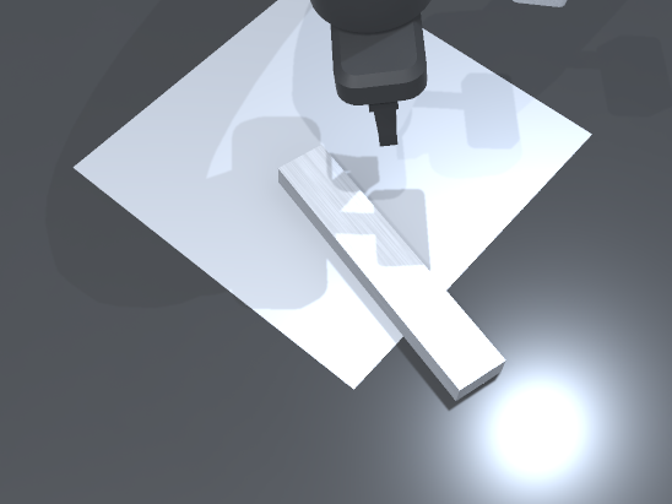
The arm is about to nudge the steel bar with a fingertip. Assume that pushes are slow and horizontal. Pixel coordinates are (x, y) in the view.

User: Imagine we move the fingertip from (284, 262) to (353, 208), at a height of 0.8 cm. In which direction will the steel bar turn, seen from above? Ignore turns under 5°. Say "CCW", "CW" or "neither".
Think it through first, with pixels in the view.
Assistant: In the view, it goes mostly right.
The center of mass is at (385, 265).
The push's line passes above the center of mass.
Pushing right, above the center of mass, turns it clockwise.
Answer: CW
